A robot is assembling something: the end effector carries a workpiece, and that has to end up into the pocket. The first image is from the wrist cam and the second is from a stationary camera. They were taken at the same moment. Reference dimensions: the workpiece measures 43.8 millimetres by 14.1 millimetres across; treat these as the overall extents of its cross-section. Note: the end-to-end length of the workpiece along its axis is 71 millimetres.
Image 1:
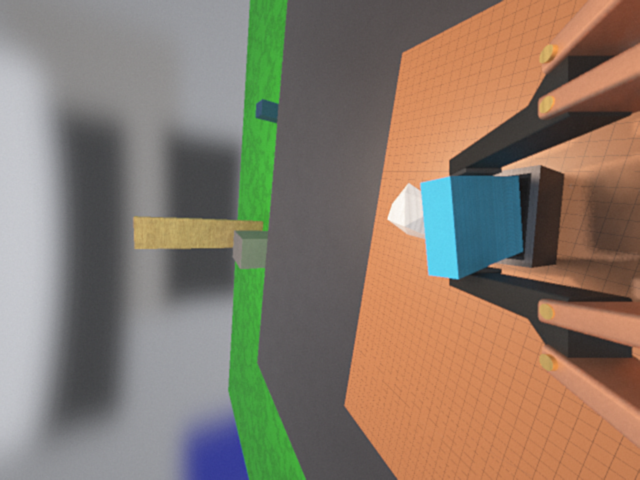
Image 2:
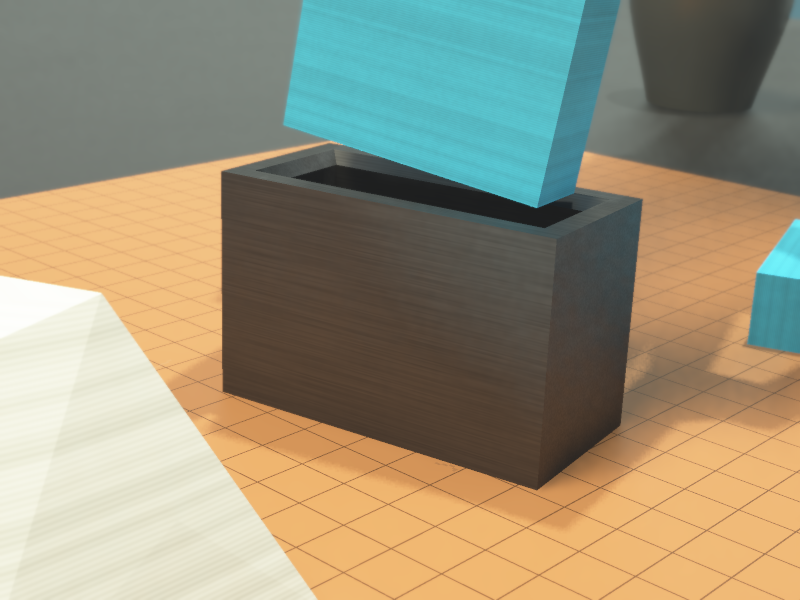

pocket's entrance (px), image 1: [506, 217]
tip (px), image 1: [506, 214]
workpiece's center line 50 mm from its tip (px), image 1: [463, 223]
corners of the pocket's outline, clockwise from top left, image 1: [494, 180], [527, 176], [520, 256], [488, 253]
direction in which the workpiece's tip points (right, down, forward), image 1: [0.83, -0.14, 0.54]
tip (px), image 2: [426, 158]
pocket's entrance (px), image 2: [428, 184]
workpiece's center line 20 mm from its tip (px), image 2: [452, 28]
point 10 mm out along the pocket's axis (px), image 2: [431, 119]
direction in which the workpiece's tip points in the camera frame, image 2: [-0.18, 0.92, 0.34]
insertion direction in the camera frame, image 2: [-0.04, 0.95, 0.32]
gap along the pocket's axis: 4 mm
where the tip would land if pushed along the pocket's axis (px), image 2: [425, 181]
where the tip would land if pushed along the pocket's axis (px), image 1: [509, 215]
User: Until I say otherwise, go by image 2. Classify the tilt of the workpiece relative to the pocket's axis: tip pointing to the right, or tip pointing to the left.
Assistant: left
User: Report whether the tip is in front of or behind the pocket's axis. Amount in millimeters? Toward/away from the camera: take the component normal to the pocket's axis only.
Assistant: behind, 2 mm
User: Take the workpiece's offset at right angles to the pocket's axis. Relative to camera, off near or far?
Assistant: Far
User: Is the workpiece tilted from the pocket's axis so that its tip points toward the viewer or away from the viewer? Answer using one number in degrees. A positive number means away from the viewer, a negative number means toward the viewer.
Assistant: 1
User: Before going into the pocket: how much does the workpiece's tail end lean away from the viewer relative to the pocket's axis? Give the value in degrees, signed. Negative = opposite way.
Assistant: -1
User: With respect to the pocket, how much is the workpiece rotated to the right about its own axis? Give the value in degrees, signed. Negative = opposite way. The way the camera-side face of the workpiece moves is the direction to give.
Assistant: 4
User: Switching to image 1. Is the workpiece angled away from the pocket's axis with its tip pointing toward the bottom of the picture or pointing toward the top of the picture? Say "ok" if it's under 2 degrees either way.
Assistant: up
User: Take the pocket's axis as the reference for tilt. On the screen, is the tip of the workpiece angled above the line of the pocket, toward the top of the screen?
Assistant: Yes
